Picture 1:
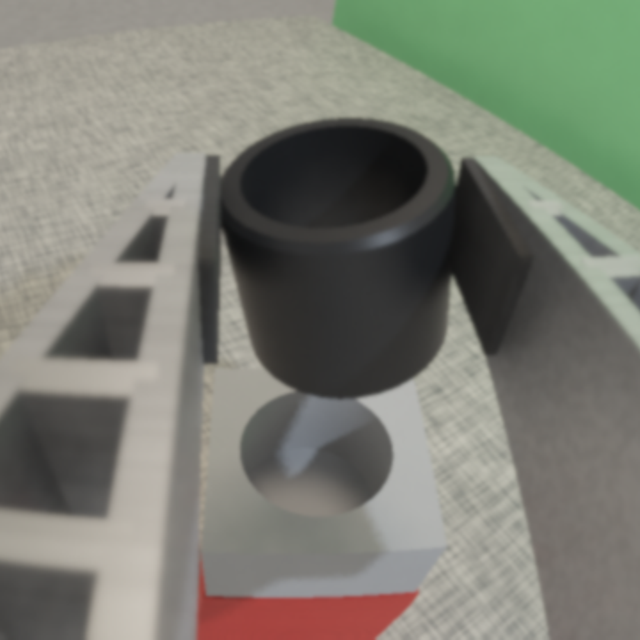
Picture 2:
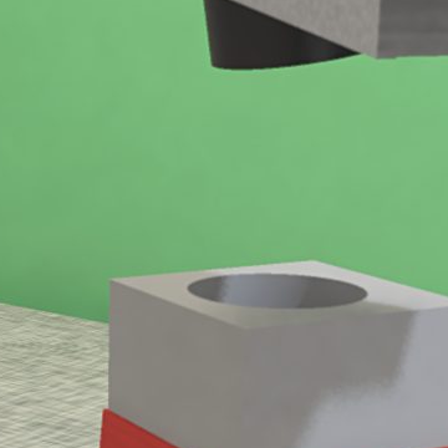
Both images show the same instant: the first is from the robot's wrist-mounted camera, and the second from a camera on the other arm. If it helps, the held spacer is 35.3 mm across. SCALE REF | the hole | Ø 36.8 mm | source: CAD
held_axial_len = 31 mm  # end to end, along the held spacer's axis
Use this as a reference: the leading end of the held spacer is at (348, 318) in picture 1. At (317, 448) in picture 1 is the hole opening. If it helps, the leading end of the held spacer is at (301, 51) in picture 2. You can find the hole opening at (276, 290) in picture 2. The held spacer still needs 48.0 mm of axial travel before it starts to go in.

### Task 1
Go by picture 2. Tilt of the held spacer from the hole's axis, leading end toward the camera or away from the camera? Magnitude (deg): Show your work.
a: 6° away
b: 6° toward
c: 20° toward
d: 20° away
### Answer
If it were straight, the held spacer would be seen about 88° from end-on
It's seen about 82° from end-on
Its back end leans 88 - 82 = 6° toward the camera, so its leading end points away from the camera
Answer: a

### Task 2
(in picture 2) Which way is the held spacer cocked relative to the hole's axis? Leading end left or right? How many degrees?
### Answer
right, 8°

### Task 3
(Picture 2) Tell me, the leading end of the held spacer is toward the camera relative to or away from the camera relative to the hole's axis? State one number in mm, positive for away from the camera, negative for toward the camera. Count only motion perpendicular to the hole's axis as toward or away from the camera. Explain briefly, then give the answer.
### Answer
Picture 2: leading end at (301, 51), hole at (276, 290)
Picture 1: leading end at (348, 318), hole at (317, 448)
Let g be the gap along the axis, d the offset away from picture 2's camera, and s the offset to the right in picture 2
s ≈ 2.9 mm
In picture 2 it looks 46.5 mm out along the axis: 0.98 g + 0.19 d = 46.5
In picture 1 it looks 23.2 mm out along the axis: 0.55 g + 0.76 d - 0.33 s = 23.2
Solving: g = 48.0 mm, d = -3.0 mm
Answer: -3.0

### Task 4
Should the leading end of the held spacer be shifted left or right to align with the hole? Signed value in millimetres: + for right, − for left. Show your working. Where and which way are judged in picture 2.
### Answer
Leading end at (301, 51), hole at (276, 290)
Gap along the axis ≈ 48.0 mm
Pushed straight in, it lands at (291, 293)
Its miss has a component of 14.4 px right
Scale that way ≈ 4.97 px/mm
Offset = 14.4 / 4.97 = 2.9 mm
Answer: -2.9

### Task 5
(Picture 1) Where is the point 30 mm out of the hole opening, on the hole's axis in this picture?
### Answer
(332, 367)

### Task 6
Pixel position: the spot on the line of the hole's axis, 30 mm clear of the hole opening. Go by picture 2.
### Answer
(282, 142)

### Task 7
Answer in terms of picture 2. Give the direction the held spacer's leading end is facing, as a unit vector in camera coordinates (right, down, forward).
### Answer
[0.16, 0.93, 0.33]

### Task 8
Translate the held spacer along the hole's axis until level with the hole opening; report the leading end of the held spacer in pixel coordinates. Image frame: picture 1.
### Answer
(320, 463)

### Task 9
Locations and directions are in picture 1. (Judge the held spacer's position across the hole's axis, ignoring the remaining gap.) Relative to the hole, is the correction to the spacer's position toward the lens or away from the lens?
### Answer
Away from the lens

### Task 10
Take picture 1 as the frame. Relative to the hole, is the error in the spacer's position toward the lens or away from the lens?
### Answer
Toward the lens

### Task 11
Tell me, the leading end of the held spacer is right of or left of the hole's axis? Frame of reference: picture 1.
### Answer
right

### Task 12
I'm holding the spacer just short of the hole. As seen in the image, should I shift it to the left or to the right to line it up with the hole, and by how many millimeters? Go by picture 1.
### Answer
To the left, 1.4 mm

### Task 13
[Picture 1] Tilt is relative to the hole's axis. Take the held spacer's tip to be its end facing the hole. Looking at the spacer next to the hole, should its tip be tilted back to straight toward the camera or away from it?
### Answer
Its tip should be tilted back toward the camera.

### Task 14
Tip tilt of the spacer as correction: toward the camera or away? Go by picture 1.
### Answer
As correction, the tip should be tilted 3° toward the camera.
